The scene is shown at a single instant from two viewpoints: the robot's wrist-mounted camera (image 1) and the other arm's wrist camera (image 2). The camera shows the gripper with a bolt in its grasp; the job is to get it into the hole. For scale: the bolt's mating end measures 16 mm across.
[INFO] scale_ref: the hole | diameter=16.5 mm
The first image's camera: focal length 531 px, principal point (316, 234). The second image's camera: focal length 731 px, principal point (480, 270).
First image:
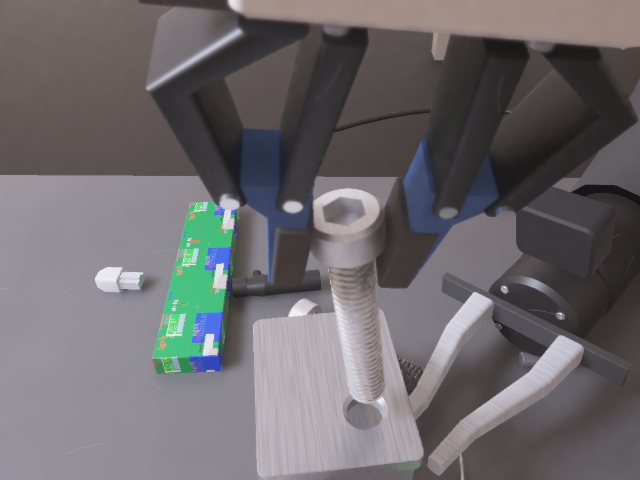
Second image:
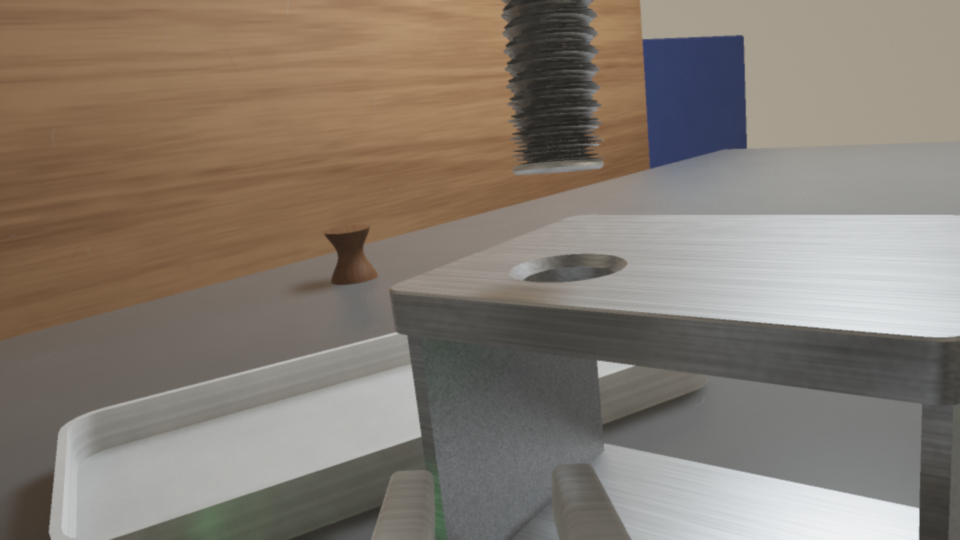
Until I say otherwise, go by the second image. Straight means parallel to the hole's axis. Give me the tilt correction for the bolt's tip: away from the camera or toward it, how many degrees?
Away from the camera, 7°
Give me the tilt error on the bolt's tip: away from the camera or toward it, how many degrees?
Toward the camera, 7°
